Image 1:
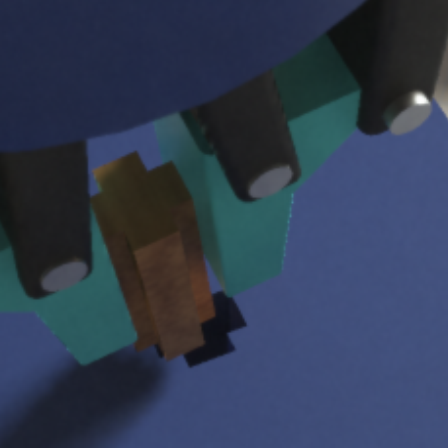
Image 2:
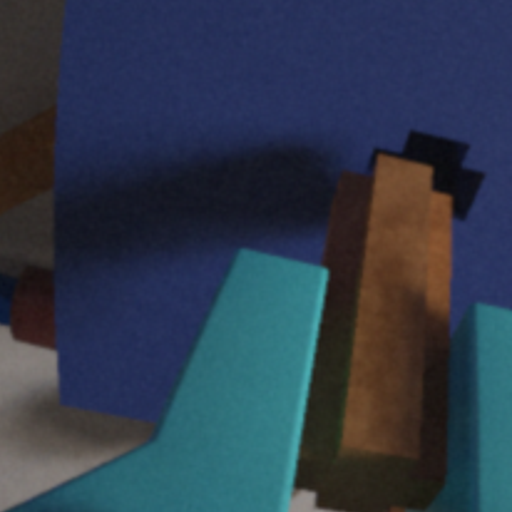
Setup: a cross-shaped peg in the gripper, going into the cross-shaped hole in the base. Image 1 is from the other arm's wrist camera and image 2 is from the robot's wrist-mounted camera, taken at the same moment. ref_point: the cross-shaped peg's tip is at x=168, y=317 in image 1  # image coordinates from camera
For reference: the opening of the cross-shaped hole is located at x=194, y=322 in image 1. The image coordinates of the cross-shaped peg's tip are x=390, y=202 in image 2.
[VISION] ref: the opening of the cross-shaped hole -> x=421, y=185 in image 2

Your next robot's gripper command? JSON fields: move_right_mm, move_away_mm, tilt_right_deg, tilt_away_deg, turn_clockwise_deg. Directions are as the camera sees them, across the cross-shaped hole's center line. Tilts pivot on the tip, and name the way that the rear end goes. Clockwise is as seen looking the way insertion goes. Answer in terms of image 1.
{"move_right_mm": 3.4, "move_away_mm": 1.3, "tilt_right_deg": 3, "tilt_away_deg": 9, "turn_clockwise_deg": 2}
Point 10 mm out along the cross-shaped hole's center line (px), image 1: x=190, y=279
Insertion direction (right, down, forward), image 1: [0.01, 0.53, 0.85]
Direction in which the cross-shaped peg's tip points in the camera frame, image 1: [0.05, 0.38, 0.92]
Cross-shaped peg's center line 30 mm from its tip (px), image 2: x=363, y=470
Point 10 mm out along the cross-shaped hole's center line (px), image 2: x=432, y=244
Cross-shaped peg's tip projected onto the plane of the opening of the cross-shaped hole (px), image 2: x=387, y=180
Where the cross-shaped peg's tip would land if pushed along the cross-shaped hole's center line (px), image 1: x=169, y=333
